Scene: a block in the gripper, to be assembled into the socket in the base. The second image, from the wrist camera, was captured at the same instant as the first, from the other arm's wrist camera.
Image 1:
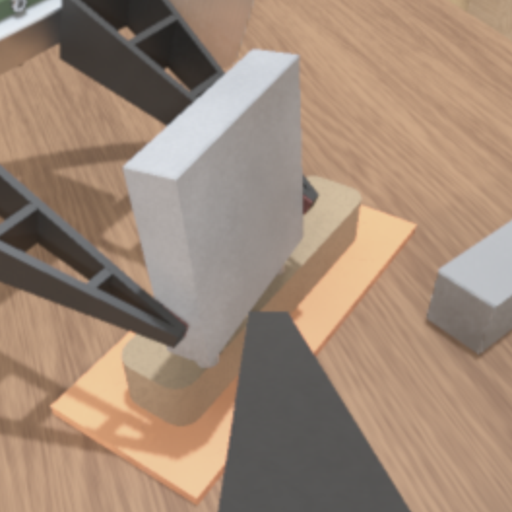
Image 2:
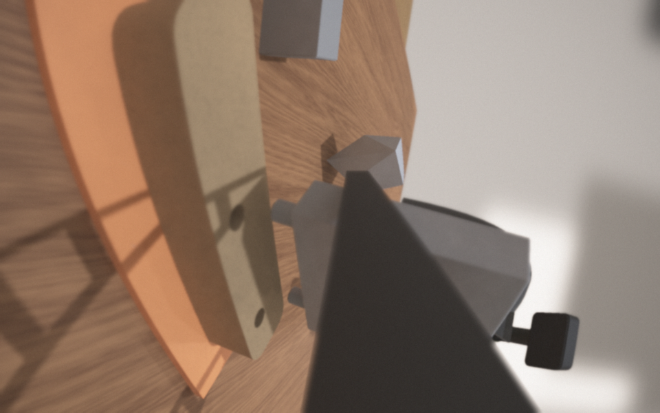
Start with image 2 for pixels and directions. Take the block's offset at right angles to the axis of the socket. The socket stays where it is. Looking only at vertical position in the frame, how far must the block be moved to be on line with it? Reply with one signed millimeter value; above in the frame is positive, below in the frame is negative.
-7.5 mm
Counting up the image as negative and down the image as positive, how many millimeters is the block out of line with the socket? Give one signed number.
-7.5 mm
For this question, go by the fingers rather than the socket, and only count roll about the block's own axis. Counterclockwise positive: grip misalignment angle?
+6°
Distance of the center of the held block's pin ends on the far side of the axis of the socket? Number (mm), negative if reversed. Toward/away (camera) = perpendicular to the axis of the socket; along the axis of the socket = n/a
12.6
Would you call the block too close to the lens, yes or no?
No
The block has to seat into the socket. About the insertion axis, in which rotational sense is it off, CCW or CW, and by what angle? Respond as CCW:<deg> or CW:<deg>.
CCW:6
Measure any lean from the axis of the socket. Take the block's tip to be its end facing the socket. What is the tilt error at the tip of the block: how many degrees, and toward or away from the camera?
2° away from the camera
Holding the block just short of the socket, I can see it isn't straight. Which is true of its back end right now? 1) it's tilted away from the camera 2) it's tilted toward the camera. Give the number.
2
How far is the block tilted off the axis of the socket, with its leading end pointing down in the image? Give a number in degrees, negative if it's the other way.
-4
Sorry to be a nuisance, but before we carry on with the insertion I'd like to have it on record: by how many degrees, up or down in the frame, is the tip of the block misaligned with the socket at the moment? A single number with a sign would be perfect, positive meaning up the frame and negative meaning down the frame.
+4°
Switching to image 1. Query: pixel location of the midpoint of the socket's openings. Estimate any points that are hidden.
(214,293)
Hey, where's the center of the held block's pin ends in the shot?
(243,313)
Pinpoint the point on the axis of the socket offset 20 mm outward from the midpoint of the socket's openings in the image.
(211,240)
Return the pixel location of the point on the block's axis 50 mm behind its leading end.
(224,155)
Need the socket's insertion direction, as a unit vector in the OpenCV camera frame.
[0.04, 0.68, 0.73]
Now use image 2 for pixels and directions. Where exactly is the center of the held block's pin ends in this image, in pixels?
(284,257)
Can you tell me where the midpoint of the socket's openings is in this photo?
(249,275)
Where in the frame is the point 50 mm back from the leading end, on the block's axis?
(450,311)
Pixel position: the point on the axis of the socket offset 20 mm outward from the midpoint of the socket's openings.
(319,296)
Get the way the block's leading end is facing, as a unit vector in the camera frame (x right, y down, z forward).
[-0.92, -0.26, 0.31]
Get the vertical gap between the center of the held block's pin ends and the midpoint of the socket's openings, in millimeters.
3.4 mm
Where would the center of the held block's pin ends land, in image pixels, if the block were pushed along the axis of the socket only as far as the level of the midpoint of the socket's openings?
(273,255)
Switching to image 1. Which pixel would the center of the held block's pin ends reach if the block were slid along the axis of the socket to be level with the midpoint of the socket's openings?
(243,321)
